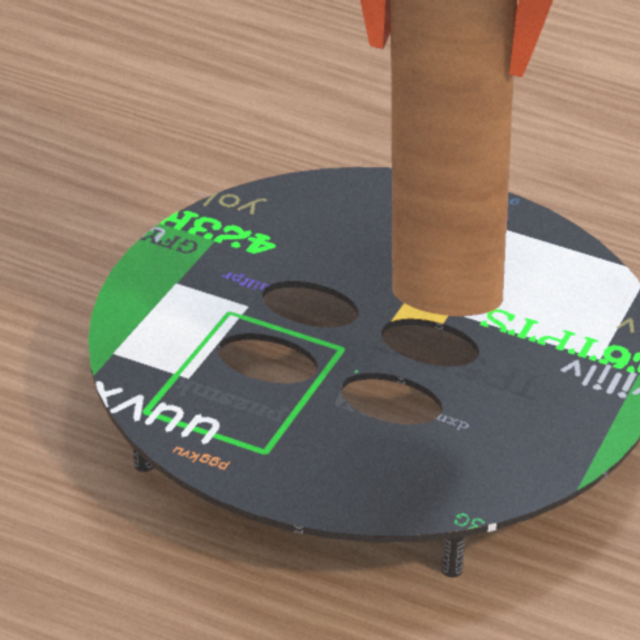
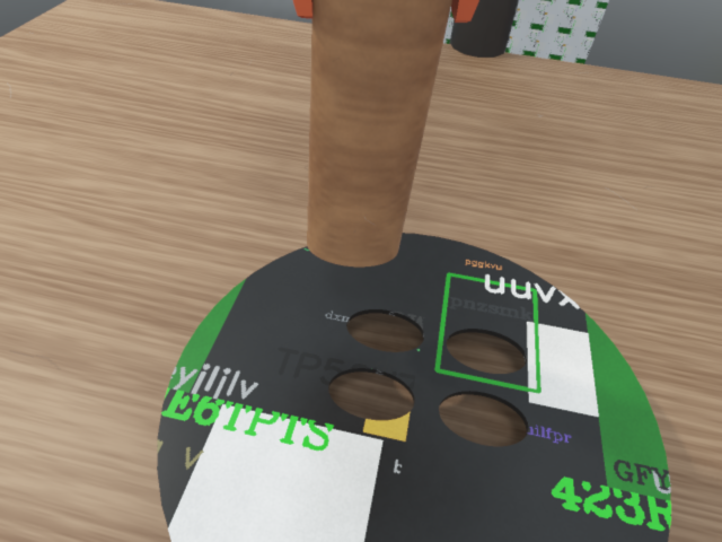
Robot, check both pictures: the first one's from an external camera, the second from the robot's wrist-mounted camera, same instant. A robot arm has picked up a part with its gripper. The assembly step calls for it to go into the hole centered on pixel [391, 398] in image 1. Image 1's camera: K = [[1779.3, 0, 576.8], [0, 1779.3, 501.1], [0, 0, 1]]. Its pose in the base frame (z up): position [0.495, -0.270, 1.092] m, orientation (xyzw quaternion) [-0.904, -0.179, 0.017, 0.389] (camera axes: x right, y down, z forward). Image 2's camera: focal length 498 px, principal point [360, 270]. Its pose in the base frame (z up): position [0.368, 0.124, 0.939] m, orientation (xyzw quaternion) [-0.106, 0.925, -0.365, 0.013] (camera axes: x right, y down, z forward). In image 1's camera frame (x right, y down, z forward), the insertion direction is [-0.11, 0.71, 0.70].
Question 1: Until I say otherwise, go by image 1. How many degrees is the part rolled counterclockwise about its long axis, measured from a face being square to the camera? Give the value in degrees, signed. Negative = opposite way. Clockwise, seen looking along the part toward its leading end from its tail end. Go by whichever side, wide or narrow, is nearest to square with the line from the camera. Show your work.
Across its leading end, its midline runs from [393, 285] to [502, 301]
Square to the camera, that would run from [392, 291] to [503, 295]
So it's rolled about 11° clockwise
So: -11

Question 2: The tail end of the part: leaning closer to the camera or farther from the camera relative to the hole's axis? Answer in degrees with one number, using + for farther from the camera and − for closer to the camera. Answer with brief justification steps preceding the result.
Leading end at [447, 293]
50 mm back along its center line: [451, 98]
If it were straight, that would be at [461, 100]
The difference has a component of 1.6 px farther from the camera
At about 2.65 px/mm, that's 1.6 / 2.65 = 0.6 mm
Its tail end leans asin(0.6 / 50) = 1° that way, so its leading end points closer to the camera
So: 1

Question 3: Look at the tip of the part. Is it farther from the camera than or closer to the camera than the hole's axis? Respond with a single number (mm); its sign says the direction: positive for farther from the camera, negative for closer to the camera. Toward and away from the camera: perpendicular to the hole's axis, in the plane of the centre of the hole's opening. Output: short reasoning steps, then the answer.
Image 1: leading end at [447, 293], hole at [391, 398]
Image 2: leading end at [352, 245], hole at [385, 329]
Let g be the gap along the axis, d the offset away from image 1's camera, and s the offset to the right in image 1
s ≈ 11.6 mm
In image 1 it looks 24.1 mm out along the axis: 0.75 g + 0.66 d - 0.01 s = 24.1
In image 2 it looks 21.4 mm out along the axis: 0.59 g - 0.76 d - 0.25 s = 21.4
Solving: g = 35.9 mm, d = -4.1 mm
So: -4.1

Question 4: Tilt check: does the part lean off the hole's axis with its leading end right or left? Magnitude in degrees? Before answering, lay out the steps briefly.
Leading end at [447, 293]
50 mm back along its center line: [451, 98]
If it were straight, that would be at [461, 100]
The difference has a component of 9.9 px left
At about 4.89 px/mm, that's 9.9 / 4.89 = 2.0 mm
Its tail end leans asin(2.0 / 50) = 2° that way, so its leading end points right
So: 2° right

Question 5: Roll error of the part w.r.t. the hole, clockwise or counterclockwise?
counterclockwise

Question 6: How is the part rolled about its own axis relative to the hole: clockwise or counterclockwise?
counterclockwise

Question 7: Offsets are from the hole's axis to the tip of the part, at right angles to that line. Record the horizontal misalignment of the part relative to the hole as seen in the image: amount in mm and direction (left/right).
11.6 mm right

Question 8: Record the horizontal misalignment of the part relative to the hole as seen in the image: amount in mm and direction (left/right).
11.6 mm right
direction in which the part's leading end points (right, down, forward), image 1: [-0.07, 0.72, 0.69]
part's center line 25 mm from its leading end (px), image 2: [361, 170]
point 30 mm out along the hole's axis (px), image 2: [394, 266]
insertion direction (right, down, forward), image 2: [-0.05, 0.68, 0.73]
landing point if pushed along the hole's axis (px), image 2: [348, 323]
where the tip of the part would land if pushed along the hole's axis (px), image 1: [439, 412]
